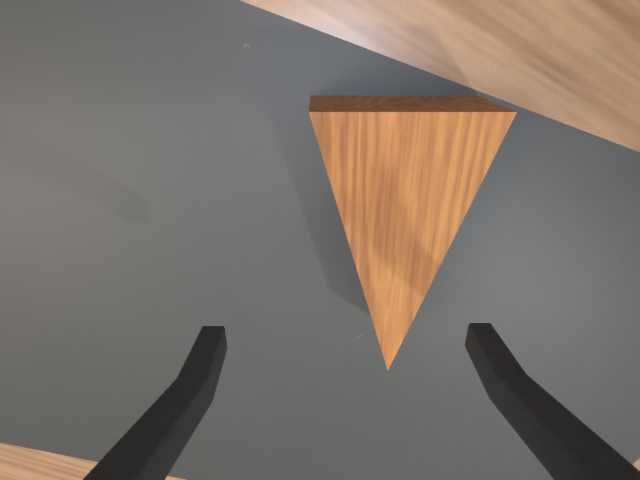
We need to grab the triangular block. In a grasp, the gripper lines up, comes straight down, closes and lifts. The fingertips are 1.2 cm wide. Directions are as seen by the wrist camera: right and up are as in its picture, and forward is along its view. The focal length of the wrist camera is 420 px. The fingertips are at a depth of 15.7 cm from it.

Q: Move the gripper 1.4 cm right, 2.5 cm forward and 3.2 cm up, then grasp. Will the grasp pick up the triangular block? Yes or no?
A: Yes

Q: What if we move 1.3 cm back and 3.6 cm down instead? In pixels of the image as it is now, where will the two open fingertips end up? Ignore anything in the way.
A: [217, 452] and [479, 449]
